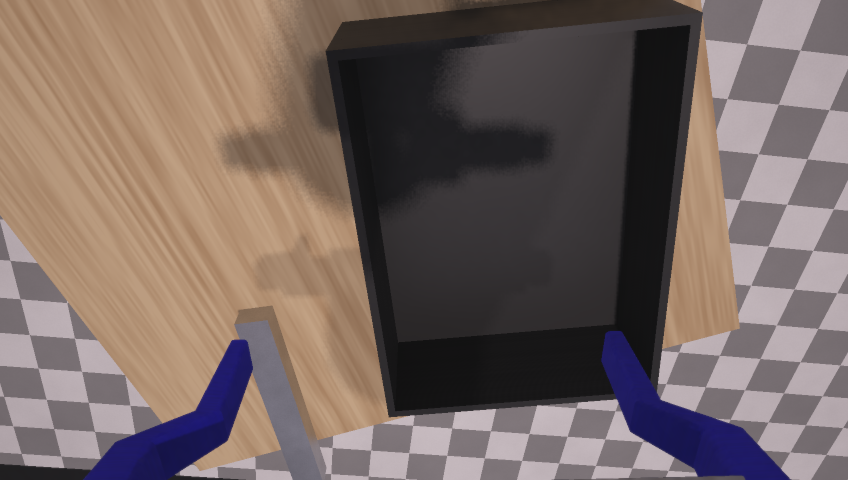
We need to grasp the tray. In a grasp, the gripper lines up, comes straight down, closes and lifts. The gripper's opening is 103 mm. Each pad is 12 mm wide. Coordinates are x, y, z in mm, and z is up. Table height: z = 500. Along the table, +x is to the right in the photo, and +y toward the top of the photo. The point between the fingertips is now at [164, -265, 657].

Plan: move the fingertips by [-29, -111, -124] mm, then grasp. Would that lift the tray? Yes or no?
Yes

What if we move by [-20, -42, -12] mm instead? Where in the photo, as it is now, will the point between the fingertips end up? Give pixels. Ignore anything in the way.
[368, 425]

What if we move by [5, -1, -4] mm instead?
[443, 344]

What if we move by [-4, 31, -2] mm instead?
[411, 256]

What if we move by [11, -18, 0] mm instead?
[462, 397]

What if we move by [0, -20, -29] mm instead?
[425, 342]

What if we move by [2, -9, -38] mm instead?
[429, 301]

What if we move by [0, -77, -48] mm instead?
[424, 421]

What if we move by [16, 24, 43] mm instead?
[505, 393]
